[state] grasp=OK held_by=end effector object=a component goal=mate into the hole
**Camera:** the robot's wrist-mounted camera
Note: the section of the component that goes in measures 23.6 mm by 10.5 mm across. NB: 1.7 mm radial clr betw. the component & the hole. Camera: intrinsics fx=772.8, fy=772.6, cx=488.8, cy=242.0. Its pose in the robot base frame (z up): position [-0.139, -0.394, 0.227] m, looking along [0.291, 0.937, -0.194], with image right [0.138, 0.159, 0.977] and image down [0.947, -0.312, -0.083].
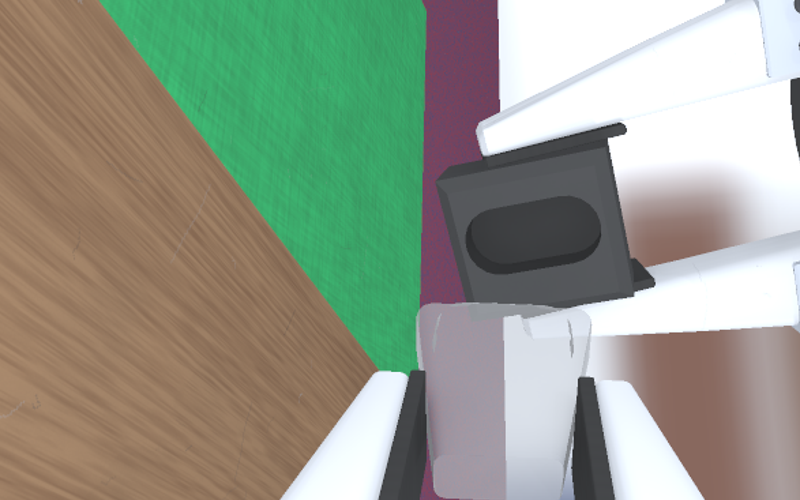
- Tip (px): (503, 321)
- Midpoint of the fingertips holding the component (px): (500, 419)
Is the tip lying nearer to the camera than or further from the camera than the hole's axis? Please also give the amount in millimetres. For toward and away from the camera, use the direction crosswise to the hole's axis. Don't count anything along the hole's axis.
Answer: Further, 10.8 mm
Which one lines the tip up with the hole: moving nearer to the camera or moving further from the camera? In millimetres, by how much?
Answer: Nearer, 10.8 mm
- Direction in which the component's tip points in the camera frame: [0.03, -0.36, 0.93]
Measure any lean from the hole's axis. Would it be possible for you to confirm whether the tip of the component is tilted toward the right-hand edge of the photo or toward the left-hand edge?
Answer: It is tilted toward the left-hand edge.
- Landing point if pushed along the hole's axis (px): (516, 285)
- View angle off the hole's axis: 18.9°
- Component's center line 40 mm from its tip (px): (498, 460)
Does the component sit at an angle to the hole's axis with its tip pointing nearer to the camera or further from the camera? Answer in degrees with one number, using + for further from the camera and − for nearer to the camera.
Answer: -0.3
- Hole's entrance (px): (532, 236)
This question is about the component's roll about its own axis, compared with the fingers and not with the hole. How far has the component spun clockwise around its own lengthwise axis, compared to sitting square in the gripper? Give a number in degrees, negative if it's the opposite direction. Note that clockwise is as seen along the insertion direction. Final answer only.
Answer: 0.0
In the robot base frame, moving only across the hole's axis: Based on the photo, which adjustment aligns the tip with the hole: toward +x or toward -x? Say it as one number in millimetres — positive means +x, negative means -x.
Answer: -9.9
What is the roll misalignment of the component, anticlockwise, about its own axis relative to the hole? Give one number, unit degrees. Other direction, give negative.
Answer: -15.2
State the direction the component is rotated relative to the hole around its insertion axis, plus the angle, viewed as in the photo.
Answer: clockwise, 15.2°
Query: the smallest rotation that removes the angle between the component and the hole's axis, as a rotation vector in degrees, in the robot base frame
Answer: [7, 0, -4]
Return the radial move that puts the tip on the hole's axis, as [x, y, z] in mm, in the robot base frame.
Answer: [-9.9, 0.0, 4.4]
